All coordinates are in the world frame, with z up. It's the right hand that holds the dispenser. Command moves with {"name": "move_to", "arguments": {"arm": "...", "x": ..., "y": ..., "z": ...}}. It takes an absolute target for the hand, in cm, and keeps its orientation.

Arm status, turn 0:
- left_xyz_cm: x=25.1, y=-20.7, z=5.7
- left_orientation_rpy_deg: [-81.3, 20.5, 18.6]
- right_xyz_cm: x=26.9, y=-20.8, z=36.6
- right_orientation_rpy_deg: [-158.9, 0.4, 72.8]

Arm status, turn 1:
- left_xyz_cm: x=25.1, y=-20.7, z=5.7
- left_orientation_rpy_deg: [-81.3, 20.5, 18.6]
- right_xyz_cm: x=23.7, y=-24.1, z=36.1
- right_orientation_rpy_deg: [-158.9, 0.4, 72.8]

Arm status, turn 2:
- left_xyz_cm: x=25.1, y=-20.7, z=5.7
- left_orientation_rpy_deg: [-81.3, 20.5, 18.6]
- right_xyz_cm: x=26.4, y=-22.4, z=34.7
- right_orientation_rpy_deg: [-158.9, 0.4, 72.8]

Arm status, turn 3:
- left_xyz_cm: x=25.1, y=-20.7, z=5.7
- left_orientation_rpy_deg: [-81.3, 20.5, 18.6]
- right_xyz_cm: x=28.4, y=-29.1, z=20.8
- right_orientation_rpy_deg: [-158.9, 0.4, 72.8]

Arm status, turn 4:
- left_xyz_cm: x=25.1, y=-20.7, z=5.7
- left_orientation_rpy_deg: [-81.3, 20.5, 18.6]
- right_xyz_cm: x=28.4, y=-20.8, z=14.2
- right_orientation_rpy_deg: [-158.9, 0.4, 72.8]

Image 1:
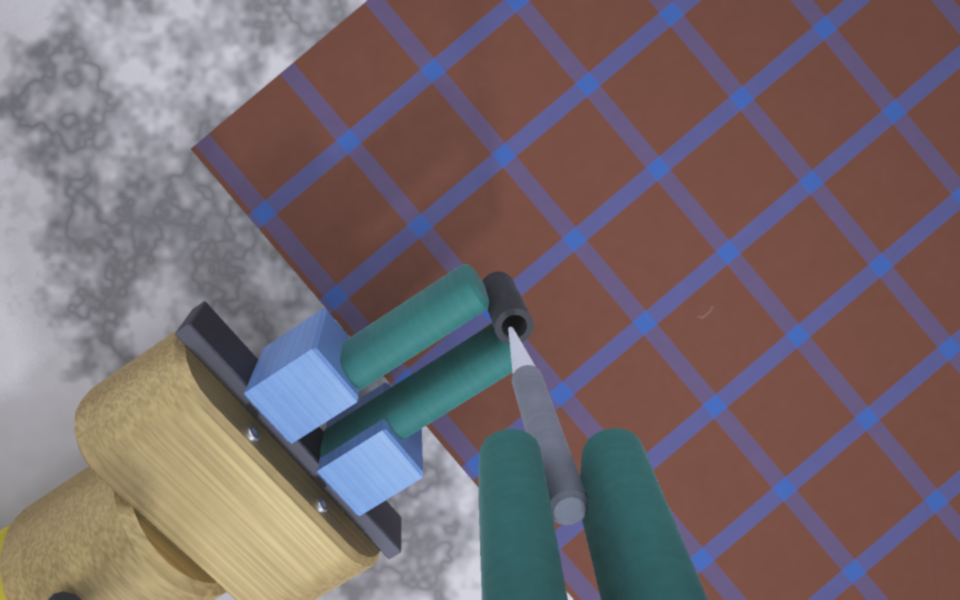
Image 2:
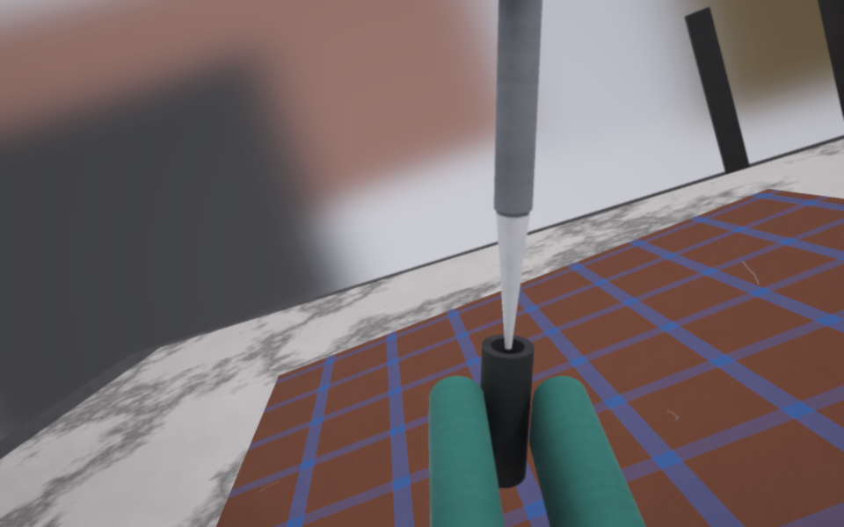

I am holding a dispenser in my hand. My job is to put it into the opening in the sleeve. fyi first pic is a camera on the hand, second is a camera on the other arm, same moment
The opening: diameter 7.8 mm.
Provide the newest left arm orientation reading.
[-81.3, 20.5, 18.6]

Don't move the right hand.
{"name": "move_to", "arguments": {"arm": "right", "x": 28.4, "y": -20.8, "z": 14.2}}
